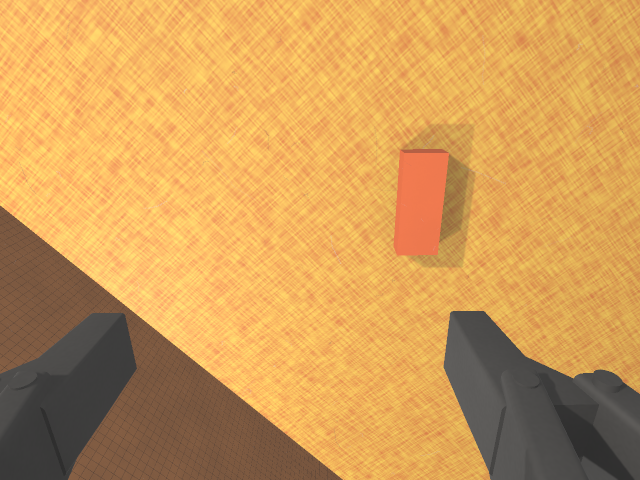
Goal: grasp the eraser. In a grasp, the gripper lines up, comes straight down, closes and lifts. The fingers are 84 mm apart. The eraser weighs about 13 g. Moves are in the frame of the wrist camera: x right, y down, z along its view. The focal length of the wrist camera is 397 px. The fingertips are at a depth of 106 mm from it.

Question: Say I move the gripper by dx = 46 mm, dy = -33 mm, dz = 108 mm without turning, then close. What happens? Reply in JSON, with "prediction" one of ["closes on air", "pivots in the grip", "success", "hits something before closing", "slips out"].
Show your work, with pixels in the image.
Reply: Open fingertips: [311, 228] and [467, 227]
Their height above the table: 17 mm
Way in: clear.
Between the pads: nothing. They close 4 mm short of it.
Answer: {"prediction": "closes on air"}

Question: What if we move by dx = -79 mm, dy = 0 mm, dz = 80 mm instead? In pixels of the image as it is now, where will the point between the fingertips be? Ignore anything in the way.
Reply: [132, 298]

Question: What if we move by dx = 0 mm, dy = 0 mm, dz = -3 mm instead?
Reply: [287, 344]

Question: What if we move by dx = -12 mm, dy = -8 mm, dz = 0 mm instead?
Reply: [244, 310]

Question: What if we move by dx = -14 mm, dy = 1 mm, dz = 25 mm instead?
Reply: [251, 325]

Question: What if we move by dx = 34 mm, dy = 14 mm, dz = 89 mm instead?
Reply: [372, 323]

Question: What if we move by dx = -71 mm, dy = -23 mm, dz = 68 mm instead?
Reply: [137, 248]

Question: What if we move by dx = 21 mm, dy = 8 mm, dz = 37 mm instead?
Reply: [354, 336]

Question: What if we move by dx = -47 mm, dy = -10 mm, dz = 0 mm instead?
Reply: [112, 302]
